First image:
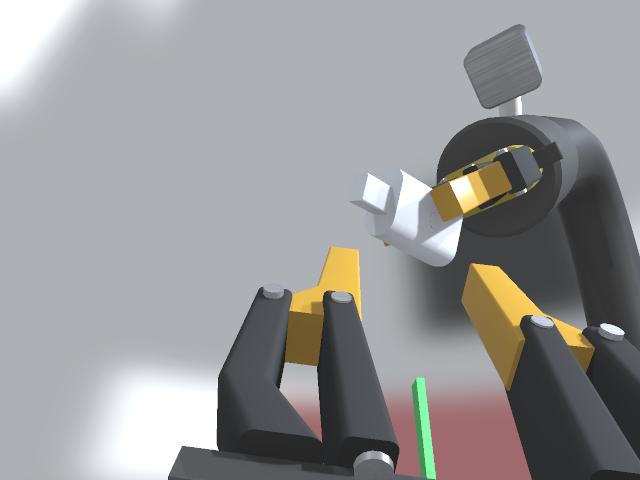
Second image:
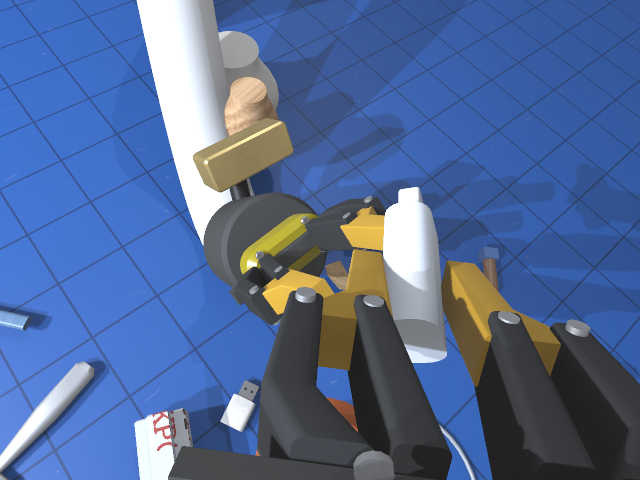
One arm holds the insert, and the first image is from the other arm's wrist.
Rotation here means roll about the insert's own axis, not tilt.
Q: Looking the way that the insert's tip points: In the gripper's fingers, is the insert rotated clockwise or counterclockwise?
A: Counterclockwise
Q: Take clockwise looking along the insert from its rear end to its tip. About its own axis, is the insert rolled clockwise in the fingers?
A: No
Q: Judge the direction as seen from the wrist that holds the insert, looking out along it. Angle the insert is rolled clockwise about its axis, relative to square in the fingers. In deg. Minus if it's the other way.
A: -23
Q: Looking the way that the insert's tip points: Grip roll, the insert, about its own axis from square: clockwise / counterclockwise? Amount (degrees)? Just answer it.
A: Counterclockwise, 23 deg
